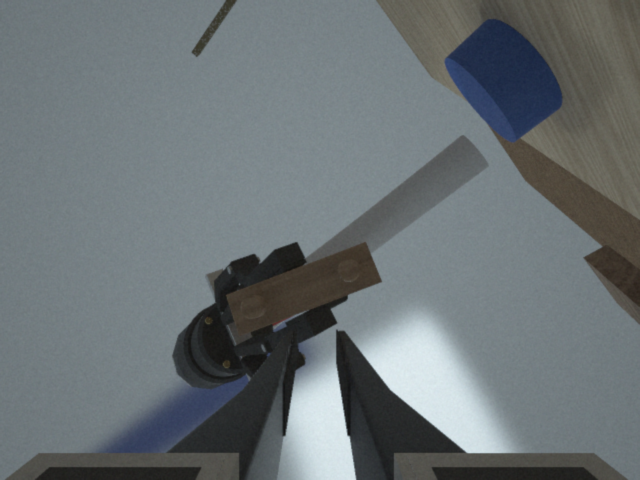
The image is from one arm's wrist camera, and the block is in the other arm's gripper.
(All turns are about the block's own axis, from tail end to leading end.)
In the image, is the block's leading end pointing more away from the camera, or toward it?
Toward

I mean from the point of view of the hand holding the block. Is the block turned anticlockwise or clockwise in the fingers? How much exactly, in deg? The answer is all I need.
6° anticlockwise
